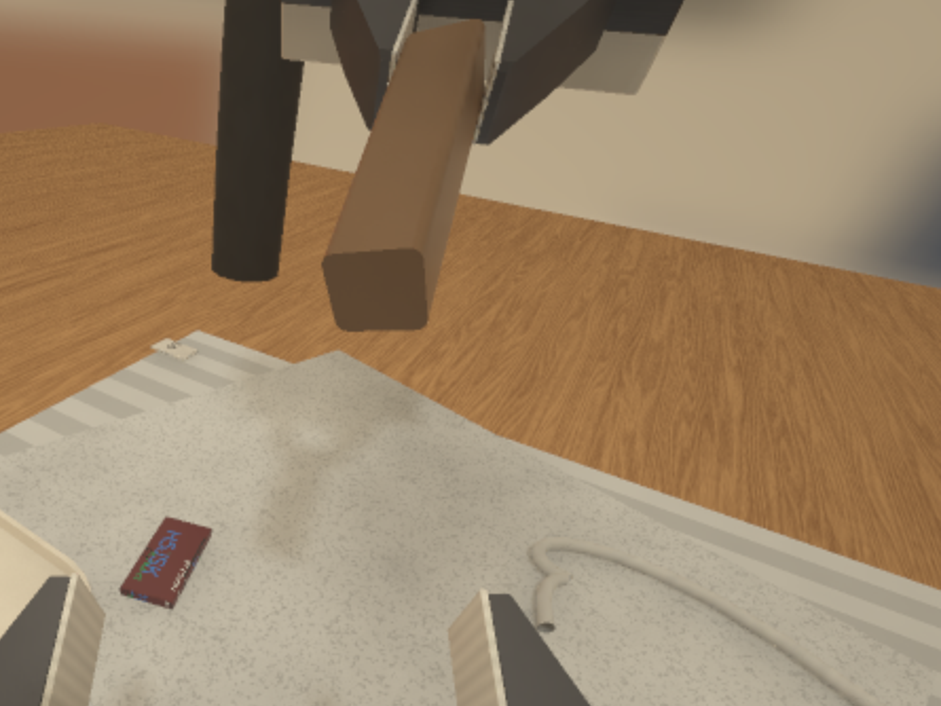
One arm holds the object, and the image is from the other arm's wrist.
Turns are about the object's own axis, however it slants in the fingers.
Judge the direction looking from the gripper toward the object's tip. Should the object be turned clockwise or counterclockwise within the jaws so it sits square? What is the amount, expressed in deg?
Counterclockwise, 16 degrees
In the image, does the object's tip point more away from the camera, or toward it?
Toward
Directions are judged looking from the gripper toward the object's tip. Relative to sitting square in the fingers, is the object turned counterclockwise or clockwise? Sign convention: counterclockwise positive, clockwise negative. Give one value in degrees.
-16
